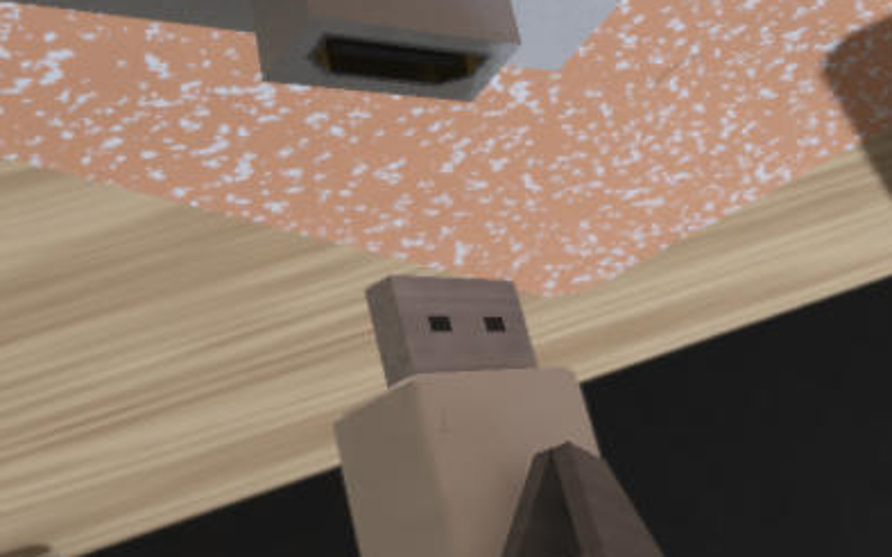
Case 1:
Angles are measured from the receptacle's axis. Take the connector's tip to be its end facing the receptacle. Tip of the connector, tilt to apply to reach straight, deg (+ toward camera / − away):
-6°

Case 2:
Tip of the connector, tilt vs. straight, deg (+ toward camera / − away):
6°

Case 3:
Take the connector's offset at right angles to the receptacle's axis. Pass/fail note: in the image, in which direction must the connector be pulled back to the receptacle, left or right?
Right

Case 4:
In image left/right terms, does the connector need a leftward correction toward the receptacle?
No

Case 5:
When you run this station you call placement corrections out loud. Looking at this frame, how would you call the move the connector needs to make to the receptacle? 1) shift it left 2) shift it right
2

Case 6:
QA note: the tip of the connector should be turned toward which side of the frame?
Right

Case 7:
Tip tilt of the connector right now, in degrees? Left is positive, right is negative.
+3°

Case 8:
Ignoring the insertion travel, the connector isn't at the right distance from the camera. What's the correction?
Move it farther from the camera.

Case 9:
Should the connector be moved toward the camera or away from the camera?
away from the camera

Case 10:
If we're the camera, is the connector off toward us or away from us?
toward us
